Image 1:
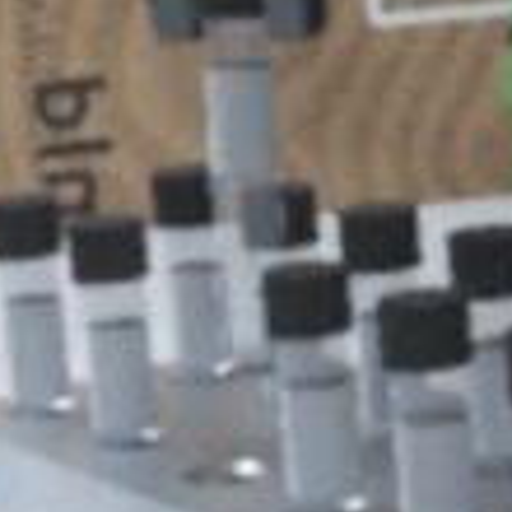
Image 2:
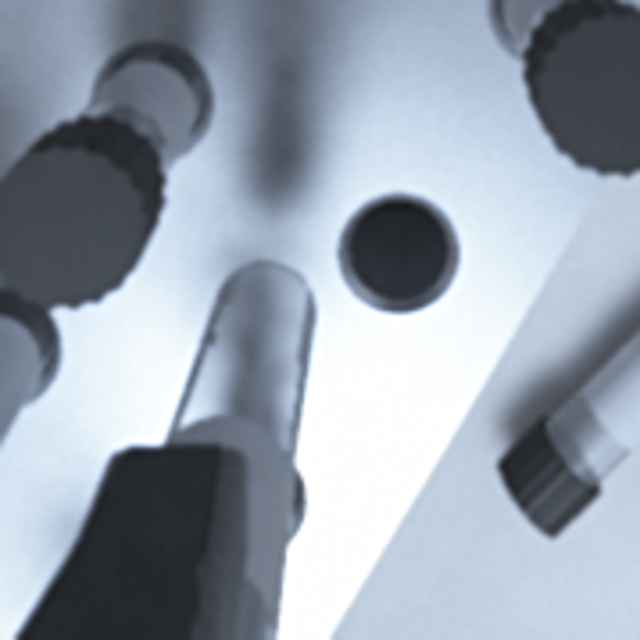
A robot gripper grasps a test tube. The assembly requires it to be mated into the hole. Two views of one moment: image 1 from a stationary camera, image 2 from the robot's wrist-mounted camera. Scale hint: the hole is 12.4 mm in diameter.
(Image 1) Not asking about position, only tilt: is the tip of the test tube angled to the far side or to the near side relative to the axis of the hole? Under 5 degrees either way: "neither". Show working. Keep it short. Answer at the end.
If it were straight, the test tube would be seen about 77° from end-on
It's seen about 76° from end-on
Its rear end leans 77 - 76 = 1° to the near side, so its tip points to the far side
=> neither
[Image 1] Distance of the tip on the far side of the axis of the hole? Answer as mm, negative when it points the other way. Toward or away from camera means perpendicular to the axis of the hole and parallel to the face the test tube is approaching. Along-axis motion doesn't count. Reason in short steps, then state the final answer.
Image 1: tip at (254, 369), hole at (222, 474)
Image 2: tip at (266, 311), hole at (398, 254)
Let g be the gap along the axis, d the offset away from image 1's camera, and s the offset to the right in image 1
s ≈ 7.1 mm
In image 1 it looks 17.2 mm out along the axis: 0.97 g + 0.25 d = 17.2
In image 2 it looks -14.5 mm across the axis (right is positive): -0.88 d - 0.47 s = -14.5
Solving: g = 14.5 mm, d = 12.7 mm
=> +12.7
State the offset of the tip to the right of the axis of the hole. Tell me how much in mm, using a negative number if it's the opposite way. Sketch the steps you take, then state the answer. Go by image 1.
Tip at (254, 369), hole at (222, 474)
Gap along the axis ≈ 14.5 mm
Pushed straight in, it lands at (262, 451)
Its miss has a component of 41.9 px right
Scale that way ≈ 5.89 px/mm
Offset = 41.9 / 5.89 = 7.1 mm
=> +7.1
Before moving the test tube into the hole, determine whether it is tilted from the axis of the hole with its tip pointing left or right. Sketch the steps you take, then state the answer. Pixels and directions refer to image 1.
Tip at (254, 369)
50 mm back along its center line: (241, 80)
If it were straight, that would be at (226, 80)
The difference has a component of 15.1 px right
At about 5.96 px/mm, that's 15.1 / 5.96 = 2.5 mm
Its rear end leans asin(2.5 / 50) = 3° that way, so its tip points left
=> Left
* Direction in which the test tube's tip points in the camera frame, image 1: [0.04, 0.98, 0.21]
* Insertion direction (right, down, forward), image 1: [0.09, 0.98, 0.19]
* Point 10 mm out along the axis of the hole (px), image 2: (400, 290)
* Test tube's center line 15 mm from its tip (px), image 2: (250, 374)
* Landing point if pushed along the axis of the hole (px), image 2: (277, 256)
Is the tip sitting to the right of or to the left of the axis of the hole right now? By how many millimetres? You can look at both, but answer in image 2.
14.5 mm left
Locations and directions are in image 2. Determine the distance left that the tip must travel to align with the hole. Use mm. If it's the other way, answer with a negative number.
-14.5
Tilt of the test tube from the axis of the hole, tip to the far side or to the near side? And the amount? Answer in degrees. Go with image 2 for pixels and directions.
3 degrees to the far side
